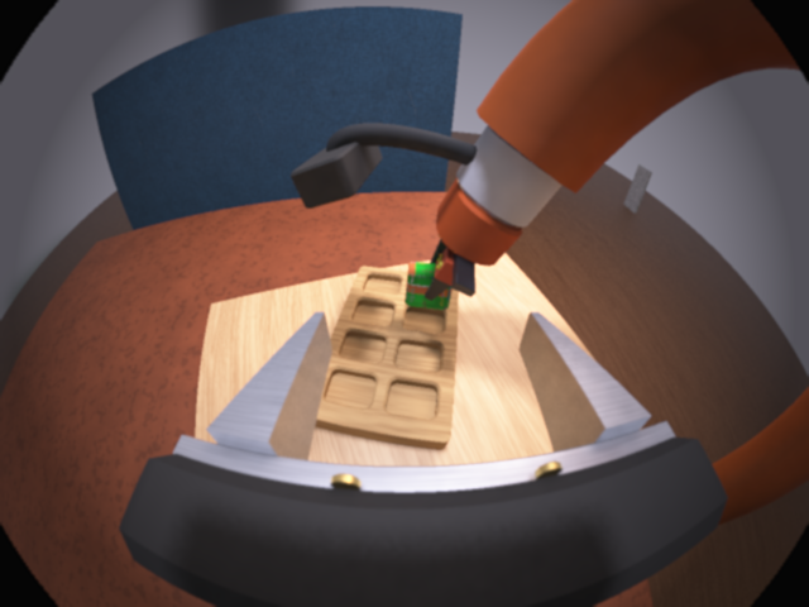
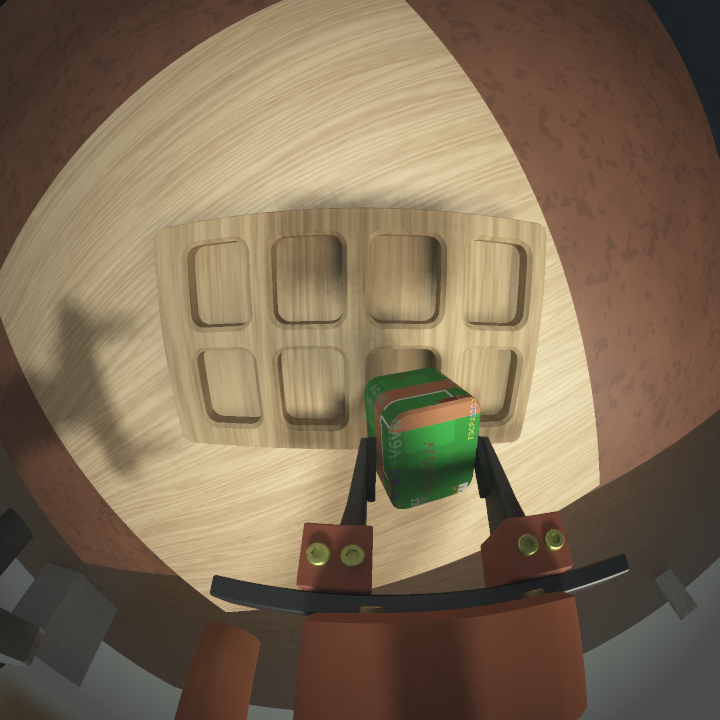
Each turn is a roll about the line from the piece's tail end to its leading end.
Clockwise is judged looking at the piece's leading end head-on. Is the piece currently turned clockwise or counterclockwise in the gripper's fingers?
clockwise
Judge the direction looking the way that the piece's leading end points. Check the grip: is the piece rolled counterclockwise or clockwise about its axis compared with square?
counterclockwise
